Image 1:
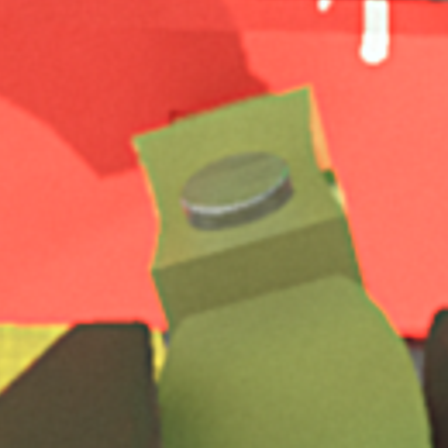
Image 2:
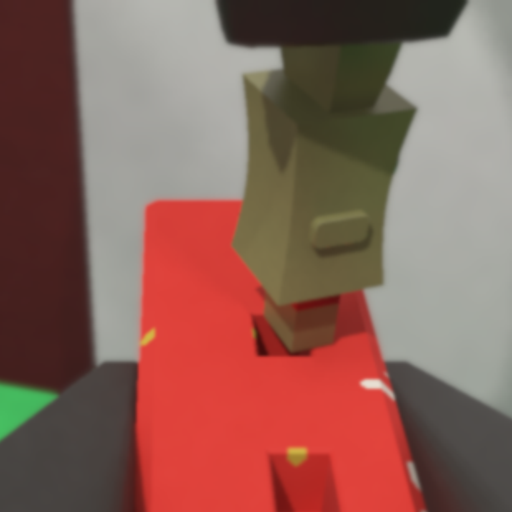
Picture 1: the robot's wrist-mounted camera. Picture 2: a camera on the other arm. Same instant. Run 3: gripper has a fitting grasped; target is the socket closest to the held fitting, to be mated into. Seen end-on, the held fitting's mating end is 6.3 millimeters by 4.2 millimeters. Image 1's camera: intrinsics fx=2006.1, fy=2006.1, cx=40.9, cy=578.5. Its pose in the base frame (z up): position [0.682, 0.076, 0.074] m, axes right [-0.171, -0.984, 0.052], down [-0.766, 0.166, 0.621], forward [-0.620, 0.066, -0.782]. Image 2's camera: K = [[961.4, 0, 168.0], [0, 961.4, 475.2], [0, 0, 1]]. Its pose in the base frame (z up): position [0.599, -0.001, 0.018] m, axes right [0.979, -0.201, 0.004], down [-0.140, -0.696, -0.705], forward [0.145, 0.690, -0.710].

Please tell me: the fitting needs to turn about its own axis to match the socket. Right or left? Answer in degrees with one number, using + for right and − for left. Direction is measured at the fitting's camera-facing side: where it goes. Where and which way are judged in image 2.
-19

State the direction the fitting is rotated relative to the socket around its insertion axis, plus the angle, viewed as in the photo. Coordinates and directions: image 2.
counterclockwise, 19°

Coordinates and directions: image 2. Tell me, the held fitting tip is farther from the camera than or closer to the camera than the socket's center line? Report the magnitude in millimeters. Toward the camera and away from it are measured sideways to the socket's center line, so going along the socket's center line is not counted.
0 mm

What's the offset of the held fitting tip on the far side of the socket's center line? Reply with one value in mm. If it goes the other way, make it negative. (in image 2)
0

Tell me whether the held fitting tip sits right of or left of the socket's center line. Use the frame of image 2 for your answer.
right
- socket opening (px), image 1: [229, 154]
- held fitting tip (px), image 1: [231, 134]
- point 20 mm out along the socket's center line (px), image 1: [257, 327]
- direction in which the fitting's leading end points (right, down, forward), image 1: [-0.02, -0.61, 0.79]
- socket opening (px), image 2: [281, 333]
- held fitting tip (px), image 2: [297, 330]
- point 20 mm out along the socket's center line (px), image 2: [301, 121]
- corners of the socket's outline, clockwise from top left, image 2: [252, 312], [303, 312], [312, 354], [258, 354]
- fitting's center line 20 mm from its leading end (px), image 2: [323, 120]
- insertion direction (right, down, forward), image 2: [0.00, 0.74, 0.67]
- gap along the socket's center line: 0 mm
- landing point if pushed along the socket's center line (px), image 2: [296, 332]
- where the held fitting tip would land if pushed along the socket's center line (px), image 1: [230, 132]
